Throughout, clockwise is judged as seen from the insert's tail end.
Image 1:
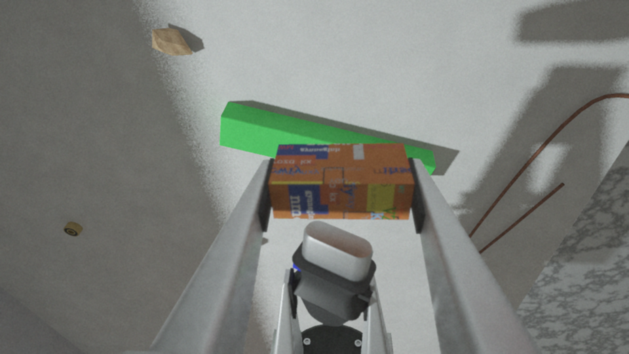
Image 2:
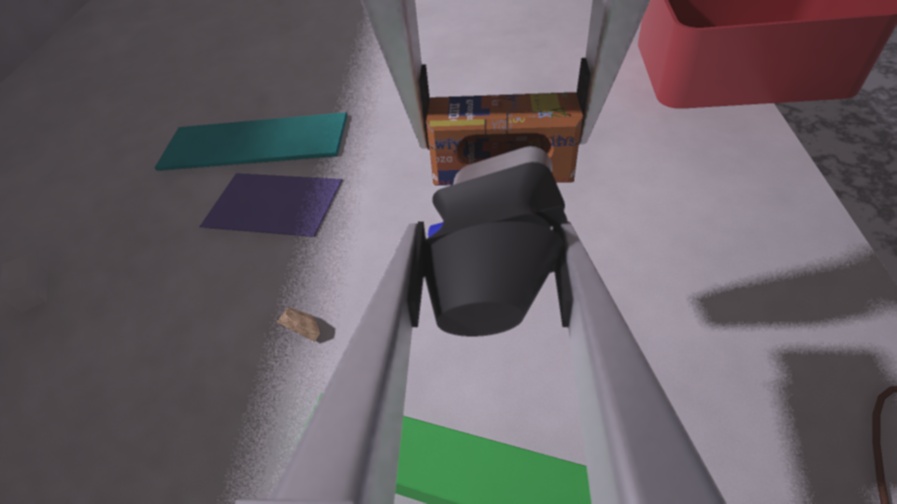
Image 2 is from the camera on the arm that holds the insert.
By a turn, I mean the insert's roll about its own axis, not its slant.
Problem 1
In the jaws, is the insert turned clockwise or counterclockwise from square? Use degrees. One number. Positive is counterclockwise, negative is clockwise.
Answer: 23
